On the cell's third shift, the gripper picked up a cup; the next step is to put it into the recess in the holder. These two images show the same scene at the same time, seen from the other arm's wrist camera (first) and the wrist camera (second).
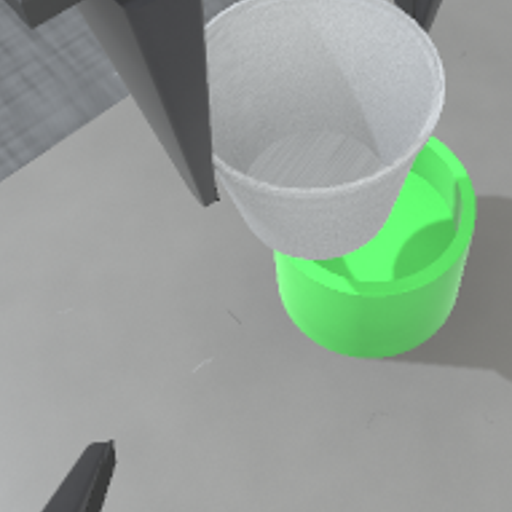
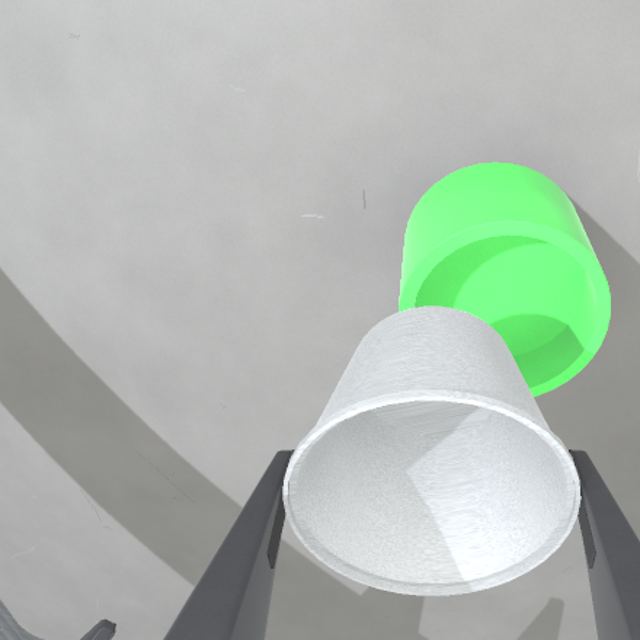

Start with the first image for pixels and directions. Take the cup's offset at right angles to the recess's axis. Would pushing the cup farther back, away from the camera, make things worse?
No

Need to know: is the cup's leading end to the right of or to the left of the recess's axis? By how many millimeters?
16 mm left

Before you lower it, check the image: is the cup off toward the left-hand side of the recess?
Yes
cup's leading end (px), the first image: (316, 191)
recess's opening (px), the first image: (372, 200)
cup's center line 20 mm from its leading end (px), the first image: (314, 150)
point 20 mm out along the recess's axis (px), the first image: (374, 165)
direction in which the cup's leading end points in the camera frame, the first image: [0.01, 0.56, 0.83]
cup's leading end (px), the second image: (432, 375)
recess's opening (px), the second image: (506, 319)
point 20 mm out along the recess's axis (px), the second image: (512, 358)
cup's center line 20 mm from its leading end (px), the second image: (432, 424)
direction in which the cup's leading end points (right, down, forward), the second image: [0.00, -0.44, 0.90]
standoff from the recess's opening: 28 mm
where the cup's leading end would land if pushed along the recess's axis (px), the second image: (433, 318)
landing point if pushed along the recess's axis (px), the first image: (318, 241)
